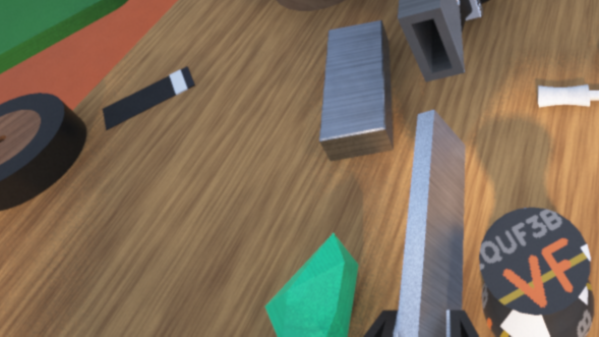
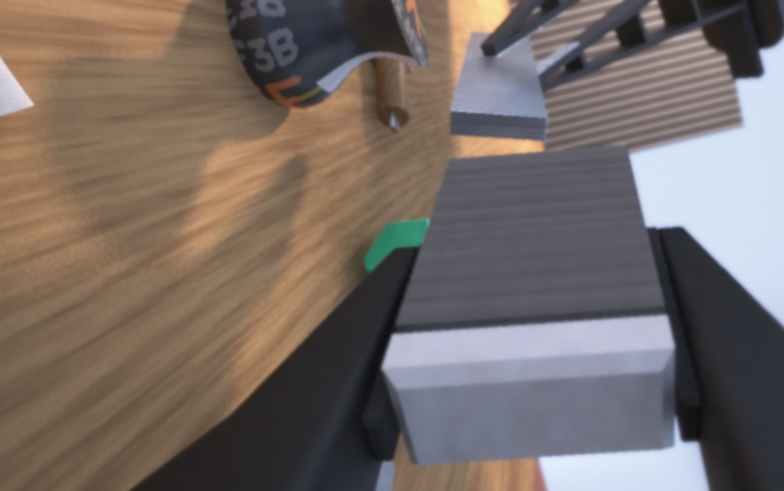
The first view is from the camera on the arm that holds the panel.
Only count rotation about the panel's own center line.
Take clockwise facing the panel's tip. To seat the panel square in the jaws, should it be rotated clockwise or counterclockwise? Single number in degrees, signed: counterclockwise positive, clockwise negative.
28

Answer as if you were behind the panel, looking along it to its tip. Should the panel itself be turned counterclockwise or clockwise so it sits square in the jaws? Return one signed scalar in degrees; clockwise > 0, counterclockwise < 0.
28

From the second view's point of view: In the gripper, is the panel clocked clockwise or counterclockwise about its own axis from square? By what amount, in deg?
Clockwise, 28°

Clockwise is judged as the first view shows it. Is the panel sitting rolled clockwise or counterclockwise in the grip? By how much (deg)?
Counterclockwise, 28°
